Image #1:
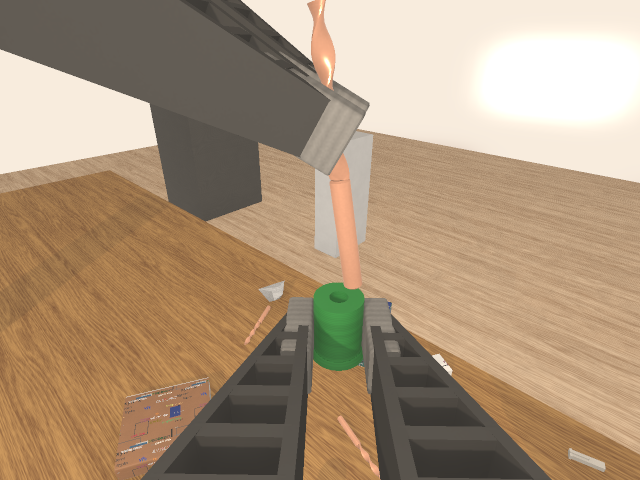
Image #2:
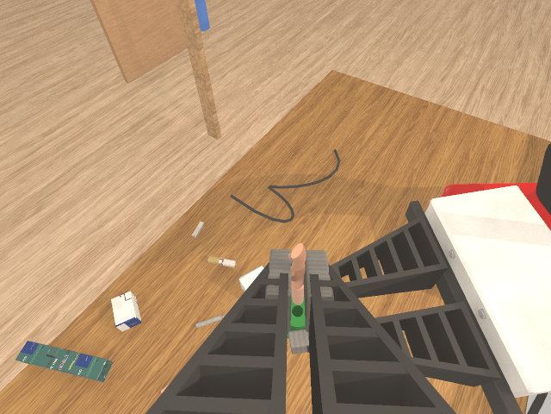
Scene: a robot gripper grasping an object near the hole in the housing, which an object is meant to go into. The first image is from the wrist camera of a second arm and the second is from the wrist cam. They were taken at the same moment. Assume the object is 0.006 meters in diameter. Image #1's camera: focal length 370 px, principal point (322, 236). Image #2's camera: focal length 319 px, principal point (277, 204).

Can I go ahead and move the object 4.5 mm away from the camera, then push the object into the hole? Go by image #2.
No. That move goes the wrong way. Swing the object's rear end 9° away from the camera, pivoting on its leading end. Move the object 4.5 mm towards the camera. Then push it straight in.
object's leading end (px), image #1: (353, 285)
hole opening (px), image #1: (338, 296)
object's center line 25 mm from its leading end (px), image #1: (343, 212)
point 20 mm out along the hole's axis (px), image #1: (340, 243)
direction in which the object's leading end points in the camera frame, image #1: [0.14, 0.90, 0.40]
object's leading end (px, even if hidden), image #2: (297, 299)
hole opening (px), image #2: (297, 311)
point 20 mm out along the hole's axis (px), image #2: (298, 297)
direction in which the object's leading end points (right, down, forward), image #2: [0.06, 0.46, 0.88]
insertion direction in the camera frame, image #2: [0.02, 0.59, 0.80]
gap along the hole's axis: 5.2 mm
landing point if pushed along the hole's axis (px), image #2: (297, 302)
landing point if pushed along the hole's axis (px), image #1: (352, 298)
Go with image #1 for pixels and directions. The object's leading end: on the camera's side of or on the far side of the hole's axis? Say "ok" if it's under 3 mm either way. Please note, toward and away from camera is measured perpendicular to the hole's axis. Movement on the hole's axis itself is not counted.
ok
